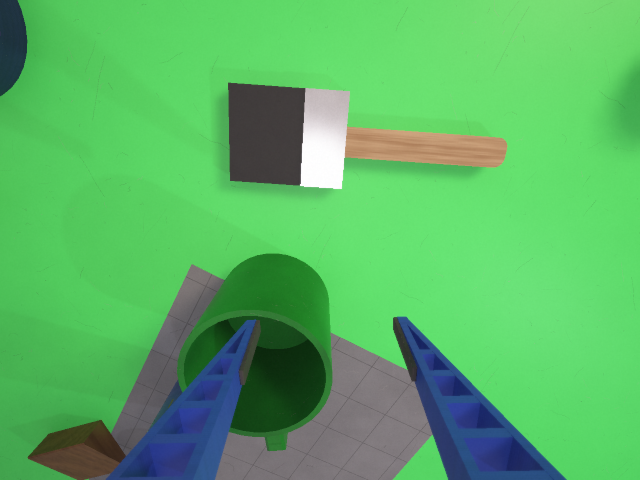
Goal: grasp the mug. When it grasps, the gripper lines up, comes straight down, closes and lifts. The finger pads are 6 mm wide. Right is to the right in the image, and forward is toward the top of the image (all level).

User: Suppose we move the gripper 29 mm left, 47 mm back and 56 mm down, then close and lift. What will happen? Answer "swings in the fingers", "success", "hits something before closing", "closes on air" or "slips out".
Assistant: hits something before closing

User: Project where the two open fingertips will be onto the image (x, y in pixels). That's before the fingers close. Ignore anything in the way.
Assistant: (235, 339) and (325, 337)

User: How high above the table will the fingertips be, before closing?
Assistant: 38 mm
